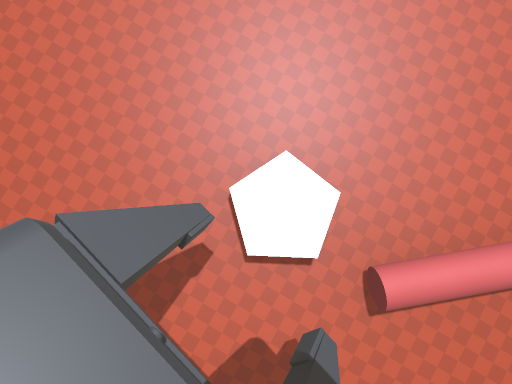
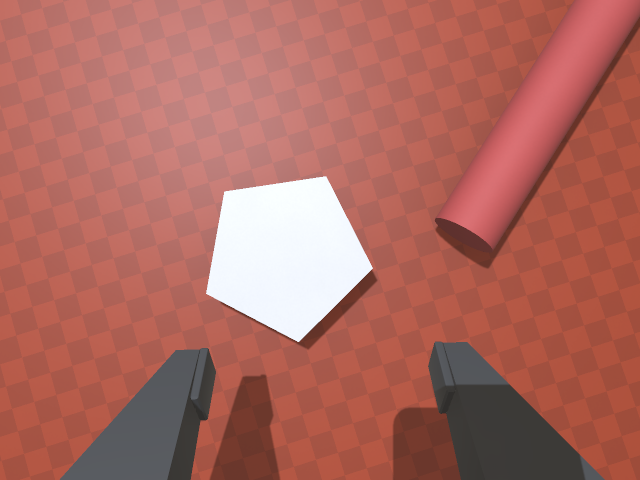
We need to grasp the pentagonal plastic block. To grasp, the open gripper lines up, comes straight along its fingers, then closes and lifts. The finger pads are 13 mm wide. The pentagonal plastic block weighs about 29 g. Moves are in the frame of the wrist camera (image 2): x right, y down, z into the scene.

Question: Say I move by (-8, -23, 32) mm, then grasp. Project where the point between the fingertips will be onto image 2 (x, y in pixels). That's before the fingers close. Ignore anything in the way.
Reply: (300, 270)

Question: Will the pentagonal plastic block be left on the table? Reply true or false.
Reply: true

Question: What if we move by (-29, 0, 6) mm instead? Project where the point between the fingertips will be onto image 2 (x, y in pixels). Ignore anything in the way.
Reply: (229, 351)

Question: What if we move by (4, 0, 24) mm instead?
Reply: (332, 338)

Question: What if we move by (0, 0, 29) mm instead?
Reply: (321, 335)

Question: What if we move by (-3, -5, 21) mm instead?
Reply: (313, 326)

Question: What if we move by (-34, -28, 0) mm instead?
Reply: (208, 262)

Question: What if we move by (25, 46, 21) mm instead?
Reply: (394, 471)

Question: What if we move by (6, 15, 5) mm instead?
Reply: (341, 400)
